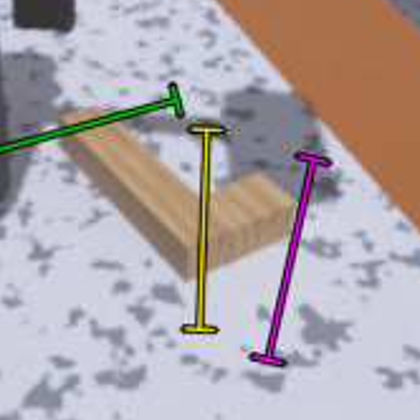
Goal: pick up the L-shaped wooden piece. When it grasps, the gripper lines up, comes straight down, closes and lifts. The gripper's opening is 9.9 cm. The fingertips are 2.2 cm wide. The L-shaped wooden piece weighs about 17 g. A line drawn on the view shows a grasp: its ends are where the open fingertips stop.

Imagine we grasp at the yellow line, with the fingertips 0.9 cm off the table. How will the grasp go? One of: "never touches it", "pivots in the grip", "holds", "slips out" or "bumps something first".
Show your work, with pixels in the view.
Open fingertips: [199, 329] and [207, 129]
Way in: clear.
The fingers overlap it by 0.5 cm from their tips.
Width at the pads: 3.6 cm
Once gripped, the pads press on it about 20° from head-on.
Weight: about 17 g
Center of mass: [160, 190], 2.3 cm horizontally from the middle of where it's gripped
The pads can hold that.
Answer: holds
